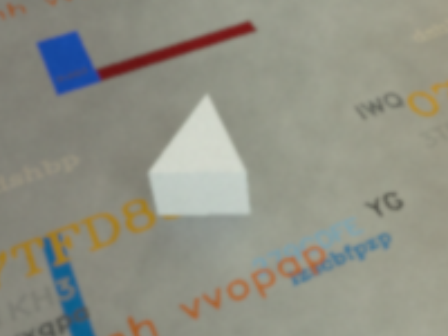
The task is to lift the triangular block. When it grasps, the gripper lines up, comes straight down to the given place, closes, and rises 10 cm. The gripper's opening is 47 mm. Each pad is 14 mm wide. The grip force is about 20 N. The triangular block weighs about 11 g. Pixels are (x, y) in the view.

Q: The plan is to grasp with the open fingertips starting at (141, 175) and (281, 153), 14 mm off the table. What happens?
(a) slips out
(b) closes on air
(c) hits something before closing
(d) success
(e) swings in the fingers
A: d
